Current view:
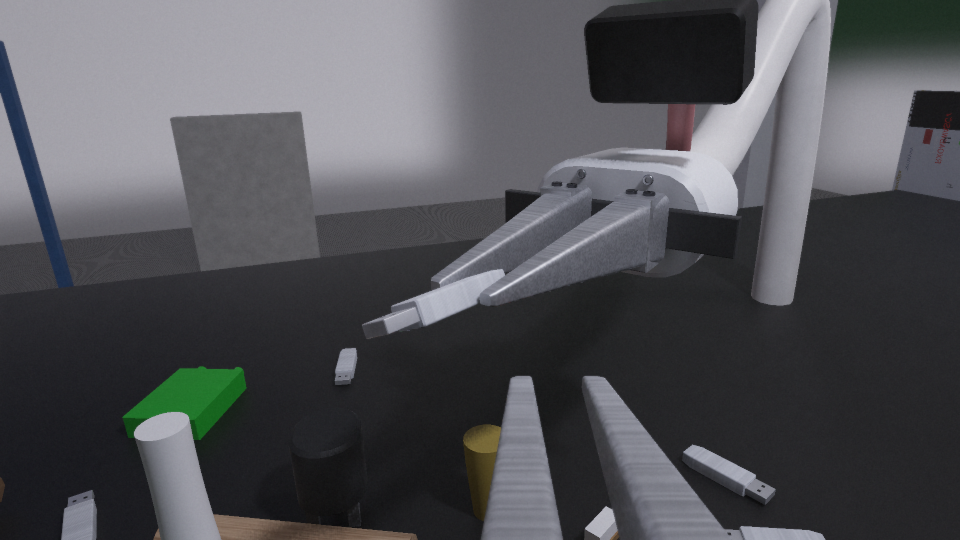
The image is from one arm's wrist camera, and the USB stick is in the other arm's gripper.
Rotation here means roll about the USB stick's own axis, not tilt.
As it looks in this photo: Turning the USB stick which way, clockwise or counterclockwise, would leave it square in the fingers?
clockwise
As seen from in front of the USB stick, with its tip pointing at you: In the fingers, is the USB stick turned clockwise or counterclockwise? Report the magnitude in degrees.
counterclockwise, 24.1°
